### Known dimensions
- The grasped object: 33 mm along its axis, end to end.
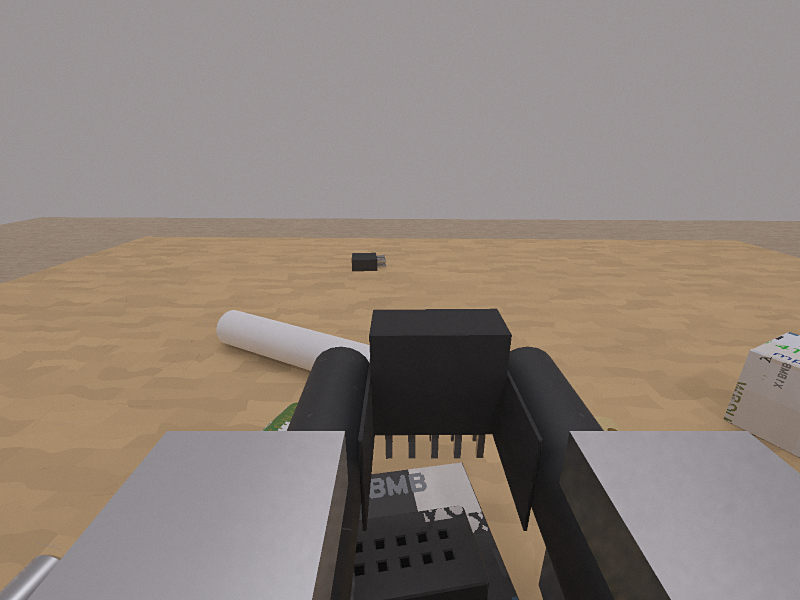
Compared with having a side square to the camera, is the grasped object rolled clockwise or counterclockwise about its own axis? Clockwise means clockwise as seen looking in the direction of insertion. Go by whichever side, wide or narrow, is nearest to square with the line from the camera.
counterclockwise
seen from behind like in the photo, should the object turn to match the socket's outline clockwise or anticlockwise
anticlockwise
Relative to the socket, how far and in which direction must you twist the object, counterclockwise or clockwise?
Twist it 9° counterclockwise.
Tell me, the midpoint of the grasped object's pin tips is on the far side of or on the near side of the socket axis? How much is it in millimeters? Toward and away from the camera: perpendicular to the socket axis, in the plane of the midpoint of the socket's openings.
10 mm to the far side
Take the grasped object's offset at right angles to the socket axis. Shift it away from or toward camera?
Toward
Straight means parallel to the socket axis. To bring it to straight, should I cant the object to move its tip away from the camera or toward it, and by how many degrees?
Tip toward the camera, 2°
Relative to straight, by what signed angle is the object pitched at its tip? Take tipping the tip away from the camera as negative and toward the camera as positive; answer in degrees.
-2°
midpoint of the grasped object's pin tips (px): [433, 447]
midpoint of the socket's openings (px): [403, 550]
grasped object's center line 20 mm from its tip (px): [435, 375]
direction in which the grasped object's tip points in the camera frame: [0.01, 0.92, 0.40]
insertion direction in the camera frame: [0.00, 0.93, 0.37]
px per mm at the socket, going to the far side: 4.3
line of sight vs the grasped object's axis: 45 deg
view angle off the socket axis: 35 deg
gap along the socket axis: 21 mm
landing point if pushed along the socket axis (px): [430, 513]
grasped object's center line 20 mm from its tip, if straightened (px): [436, 373]
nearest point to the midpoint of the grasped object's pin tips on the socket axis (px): [403, 481]
